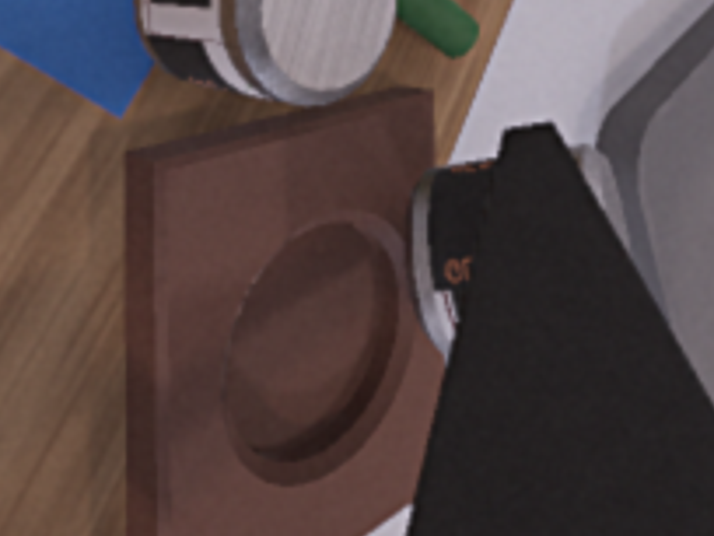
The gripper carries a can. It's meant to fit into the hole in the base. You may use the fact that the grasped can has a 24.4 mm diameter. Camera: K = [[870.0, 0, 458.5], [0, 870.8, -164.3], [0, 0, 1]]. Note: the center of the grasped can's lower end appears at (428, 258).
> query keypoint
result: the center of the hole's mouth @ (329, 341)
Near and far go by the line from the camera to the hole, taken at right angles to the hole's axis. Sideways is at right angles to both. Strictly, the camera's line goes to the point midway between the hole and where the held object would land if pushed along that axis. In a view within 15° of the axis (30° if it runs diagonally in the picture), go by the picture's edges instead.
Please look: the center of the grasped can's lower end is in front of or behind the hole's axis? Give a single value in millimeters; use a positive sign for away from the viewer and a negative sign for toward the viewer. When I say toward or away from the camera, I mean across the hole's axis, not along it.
+4.9

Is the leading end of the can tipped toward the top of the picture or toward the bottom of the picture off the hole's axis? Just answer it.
Down

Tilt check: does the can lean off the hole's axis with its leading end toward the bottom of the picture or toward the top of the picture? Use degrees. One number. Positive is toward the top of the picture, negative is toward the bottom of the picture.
-23.7

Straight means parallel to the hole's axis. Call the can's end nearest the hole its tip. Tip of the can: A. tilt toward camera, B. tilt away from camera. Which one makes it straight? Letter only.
B

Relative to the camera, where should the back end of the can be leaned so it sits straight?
Toward the camera

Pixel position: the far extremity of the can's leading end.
(451, 281)

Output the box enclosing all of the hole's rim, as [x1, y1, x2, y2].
[235, 225, 408, 468]

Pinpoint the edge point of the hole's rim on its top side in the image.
(370, 229)

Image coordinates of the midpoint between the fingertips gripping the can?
(546, 229)

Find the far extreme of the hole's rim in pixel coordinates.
(398, 365)

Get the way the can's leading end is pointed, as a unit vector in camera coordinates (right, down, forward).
[-0.95, 0.23, 0.21]

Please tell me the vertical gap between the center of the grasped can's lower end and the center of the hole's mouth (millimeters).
8.4

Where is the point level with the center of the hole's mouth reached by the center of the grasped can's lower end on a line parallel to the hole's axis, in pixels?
(389, 245)

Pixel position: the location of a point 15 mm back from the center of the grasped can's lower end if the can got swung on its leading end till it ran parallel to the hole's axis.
(508, 285)

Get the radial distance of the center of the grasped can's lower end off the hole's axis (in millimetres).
15.2
